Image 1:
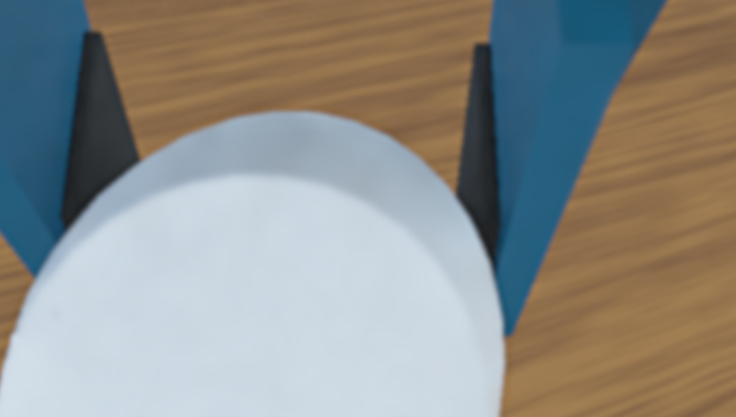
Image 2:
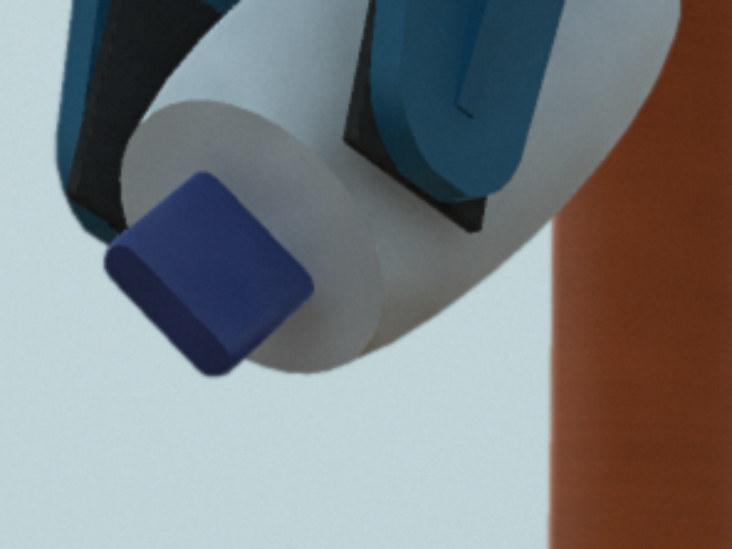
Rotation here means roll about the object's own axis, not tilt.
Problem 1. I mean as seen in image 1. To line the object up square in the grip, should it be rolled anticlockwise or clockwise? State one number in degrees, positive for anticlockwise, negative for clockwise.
28
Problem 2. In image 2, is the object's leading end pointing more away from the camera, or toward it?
Toward
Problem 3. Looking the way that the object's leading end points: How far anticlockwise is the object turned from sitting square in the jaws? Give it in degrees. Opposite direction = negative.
-28
